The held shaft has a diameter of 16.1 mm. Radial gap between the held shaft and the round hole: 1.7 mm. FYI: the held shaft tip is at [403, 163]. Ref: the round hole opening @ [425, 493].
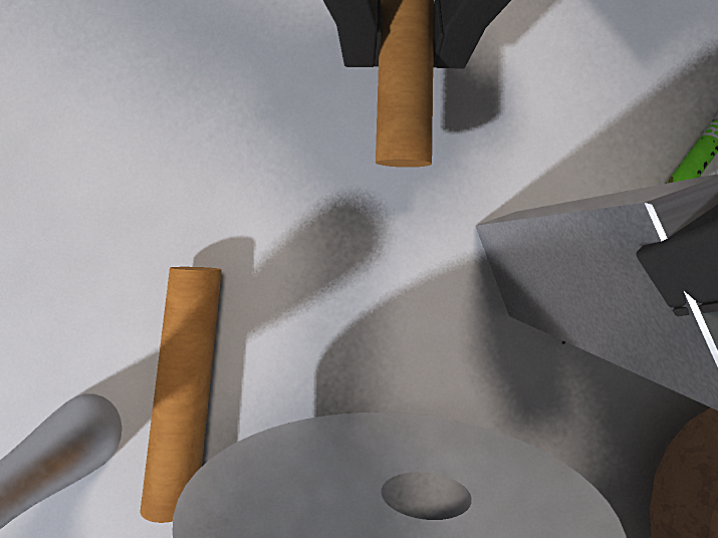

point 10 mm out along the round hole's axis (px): [424, 443]
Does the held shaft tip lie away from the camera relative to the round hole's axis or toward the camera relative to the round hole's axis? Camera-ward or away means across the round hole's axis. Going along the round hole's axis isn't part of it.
away
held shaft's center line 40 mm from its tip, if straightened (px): [402, 33]
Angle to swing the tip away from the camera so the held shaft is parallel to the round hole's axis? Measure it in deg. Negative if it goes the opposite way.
-2
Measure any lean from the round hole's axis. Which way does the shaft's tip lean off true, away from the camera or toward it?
Away
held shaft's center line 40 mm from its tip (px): [406, 31]
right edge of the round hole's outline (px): [471, 497]
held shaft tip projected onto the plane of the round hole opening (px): [406, 457]
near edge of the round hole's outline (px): [427, 519]
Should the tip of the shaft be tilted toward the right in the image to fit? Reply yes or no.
yes
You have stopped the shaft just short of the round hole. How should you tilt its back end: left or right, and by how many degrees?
Left, 2°
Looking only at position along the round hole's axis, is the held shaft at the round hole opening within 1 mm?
no
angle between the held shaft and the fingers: 71°
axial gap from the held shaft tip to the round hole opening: 76.7 mm
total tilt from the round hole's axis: 2°
